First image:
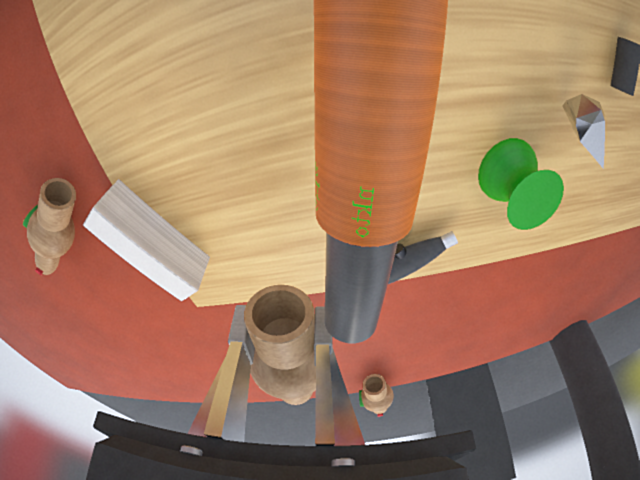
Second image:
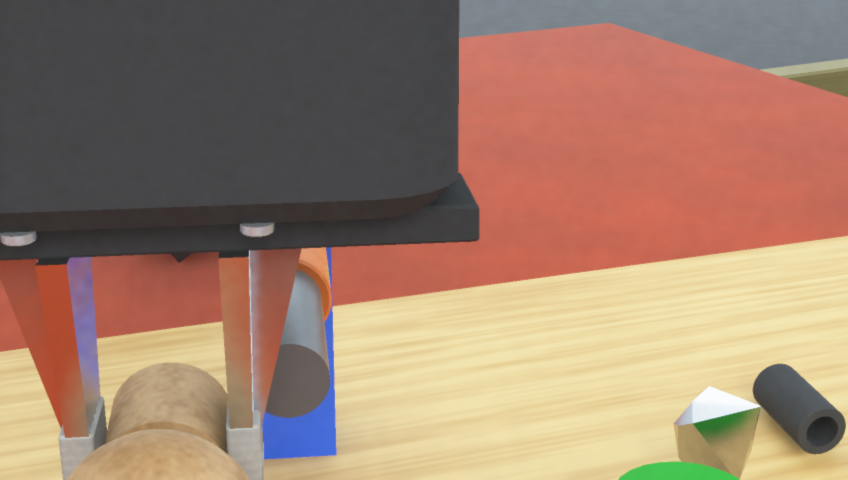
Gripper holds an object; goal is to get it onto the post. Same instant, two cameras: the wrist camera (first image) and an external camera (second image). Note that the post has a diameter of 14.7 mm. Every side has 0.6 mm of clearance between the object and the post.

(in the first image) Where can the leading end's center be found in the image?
(278, 311)

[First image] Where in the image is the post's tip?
(350, 320)

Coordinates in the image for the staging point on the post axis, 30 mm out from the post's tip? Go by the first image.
(344, 366)

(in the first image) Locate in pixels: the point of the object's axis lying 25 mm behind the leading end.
(286, 348)

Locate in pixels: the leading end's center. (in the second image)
(172, 413)

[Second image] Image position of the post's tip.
(288, 381)

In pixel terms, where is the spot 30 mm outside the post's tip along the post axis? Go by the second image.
(292, 469)

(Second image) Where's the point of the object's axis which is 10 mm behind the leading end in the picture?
(168, 444)

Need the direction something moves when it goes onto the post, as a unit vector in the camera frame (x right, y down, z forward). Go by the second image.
[-0.12, -0.35, 0.93]

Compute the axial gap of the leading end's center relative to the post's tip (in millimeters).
2

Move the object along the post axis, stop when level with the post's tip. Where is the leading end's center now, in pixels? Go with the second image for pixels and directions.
(172, 408)

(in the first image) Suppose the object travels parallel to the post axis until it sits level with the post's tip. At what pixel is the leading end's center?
(277, 308)

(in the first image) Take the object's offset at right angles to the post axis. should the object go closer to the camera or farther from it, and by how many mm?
closer to the camera, 5 mm

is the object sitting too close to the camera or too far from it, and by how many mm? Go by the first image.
too far from the camera, 5 mm

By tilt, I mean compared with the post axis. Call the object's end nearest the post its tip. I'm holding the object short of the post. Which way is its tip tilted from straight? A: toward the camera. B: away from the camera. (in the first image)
A
